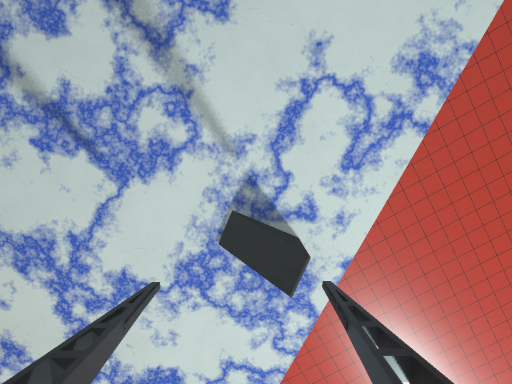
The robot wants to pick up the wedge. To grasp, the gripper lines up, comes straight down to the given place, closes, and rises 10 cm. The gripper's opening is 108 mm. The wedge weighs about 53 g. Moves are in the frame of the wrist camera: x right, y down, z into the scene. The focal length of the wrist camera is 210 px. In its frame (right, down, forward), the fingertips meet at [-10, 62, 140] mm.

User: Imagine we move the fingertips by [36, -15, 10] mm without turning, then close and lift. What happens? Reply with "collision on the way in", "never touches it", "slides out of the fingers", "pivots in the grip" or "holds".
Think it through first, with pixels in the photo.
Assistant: Open fingertips: [216, 258] and [367, 257]
Their height above the table: 51 mm
Way in: clear.
Between the pads: nothing. They close 7 mm short of it.
Answer: never touches it
